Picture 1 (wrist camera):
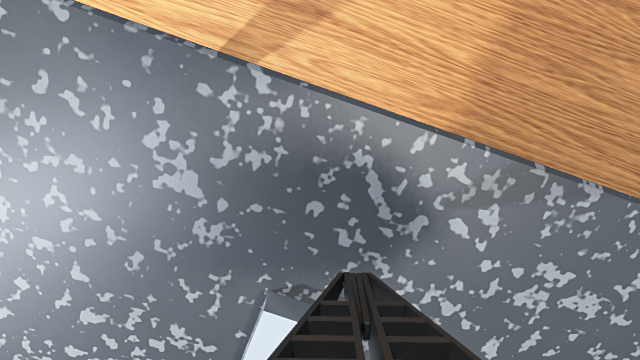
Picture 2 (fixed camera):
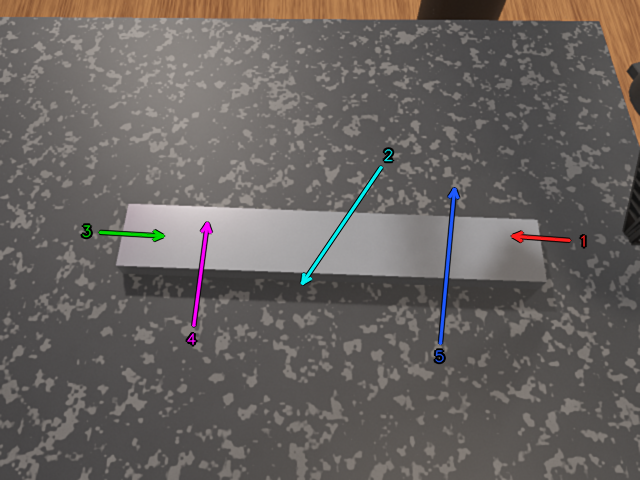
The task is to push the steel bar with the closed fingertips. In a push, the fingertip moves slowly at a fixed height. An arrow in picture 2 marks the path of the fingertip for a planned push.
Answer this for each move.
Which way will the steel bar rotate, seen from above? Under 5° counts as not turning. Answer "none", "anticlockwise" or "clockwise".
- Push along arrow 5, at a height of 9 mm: anticlockwise
